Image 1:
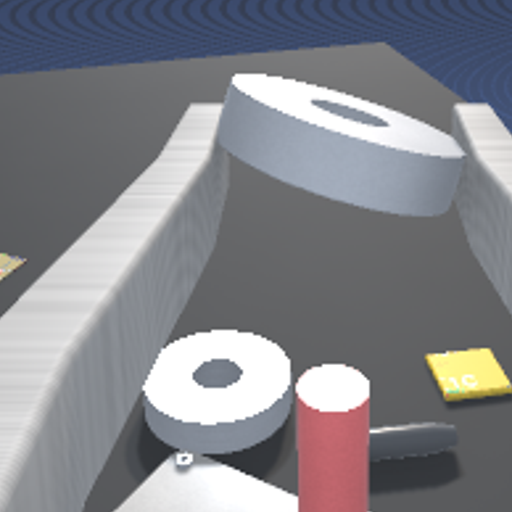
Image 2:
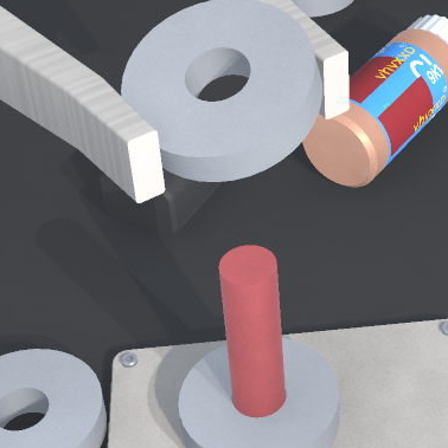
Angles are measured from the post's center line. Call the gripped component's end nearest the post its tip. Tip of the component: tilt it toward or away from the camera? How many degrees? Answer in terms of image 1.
Away, 11°

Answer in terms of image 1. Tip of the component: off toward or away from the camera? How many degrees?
Toward, 11°

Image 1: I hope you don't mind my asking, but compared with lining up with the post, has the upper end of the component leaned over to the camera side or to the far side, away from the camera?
Far side

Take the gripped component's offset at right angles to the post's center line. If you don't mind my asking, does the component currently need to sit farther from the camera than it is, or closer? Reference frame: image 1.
farther

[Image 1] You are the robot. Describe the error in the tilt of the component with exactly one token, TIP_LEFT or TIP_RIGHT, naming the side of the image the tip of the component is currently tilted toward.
TIP_LEFT
